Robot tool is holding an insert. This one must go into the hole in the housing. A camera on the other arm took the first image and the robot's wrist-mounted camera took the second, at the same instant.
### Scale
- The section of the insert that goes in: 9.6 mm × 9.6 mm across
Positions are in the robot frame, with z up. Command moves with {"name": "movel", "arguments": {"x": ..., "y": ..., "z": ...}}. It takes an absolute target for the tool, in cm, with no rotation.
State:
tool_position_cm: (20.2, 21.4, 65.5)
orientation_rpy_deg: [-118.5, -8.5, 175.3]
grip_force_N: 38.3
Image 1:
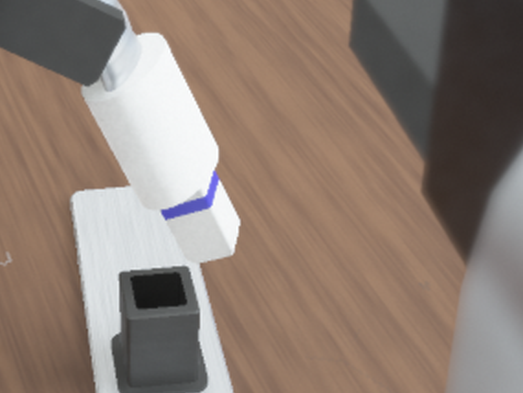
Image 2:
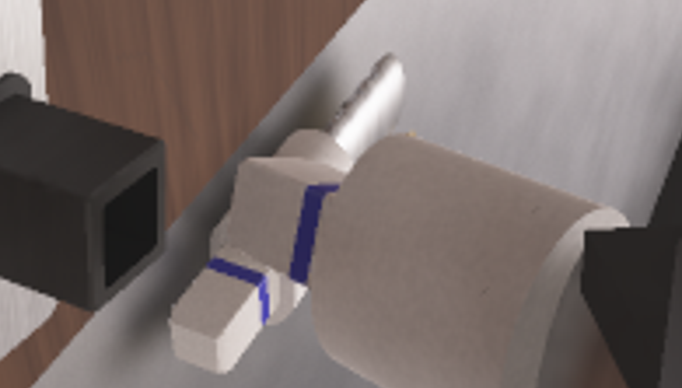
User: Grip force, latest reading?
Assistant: 38.3 N
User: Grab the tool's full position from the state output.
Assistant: (20.2, 21.4, 65.5)
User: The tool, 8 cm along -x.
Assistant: {"name": "movel", "arguments": {"x": 12.2, "y": 21.4, "z": 65.5}}
